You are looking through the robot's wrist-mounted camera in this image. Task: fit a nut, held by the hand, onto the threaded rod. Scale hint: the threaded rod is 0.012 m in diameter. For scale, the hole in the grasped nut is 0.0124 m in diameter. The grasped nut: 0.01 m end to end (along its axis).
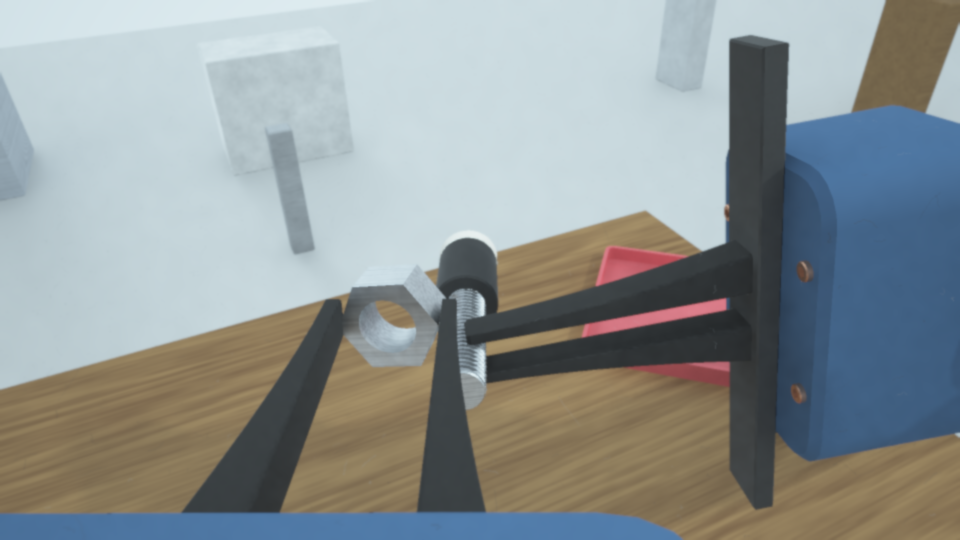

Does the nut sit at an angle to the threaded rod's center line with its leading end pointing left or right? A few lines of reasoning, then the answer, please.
Leading end at (402, 304)
10 mm back along its center line: (387, 326)
If it were straight, that would be at (396, 327)
The difference has a component of 9.4 px left
At about 4.83 px/mm, that's 9.4 / 4.83 = 1.9 mm
Its tail end leans asin(1.9 / 10) = 11° that way, so its leading end points right
Answer: right
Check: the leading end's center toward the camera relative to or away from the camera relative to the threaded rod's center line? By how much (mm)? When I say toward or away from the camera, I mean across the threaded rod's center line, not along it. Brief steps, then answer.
Leading end at (402, 304), threaded rod at (461, 391)
Gap along the axis ≈ 2.6 mm
Pushed straight on, it lands at (403, 298)
Its miss has a component of 85.3 px toward the camera
Scale that way ≈ 3.66 px/mm
Offset = 85.3 / 3.66 = 23.3 mm
Answer: 23.3 mm toward
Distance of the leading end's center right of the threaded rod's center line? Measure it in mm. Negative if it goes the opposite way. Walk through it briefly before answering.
Leading end at (402, 304), threaded rod at (461, 391)
Gap along the axis ≈ 2.6 mm
Pushed straight on, it lands at (403, 298)
Its miss has a component of 69.6 px left
Scale that way ≈ 4.3 px/mm
Offset = 69.6 / 4.3 = 16.2 mm
Answer: -16.2
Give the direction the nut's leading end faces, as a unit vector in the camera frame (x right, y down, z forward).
[0.20, -0.42, 0.89]
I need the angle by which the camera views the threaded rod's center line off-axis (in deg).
36
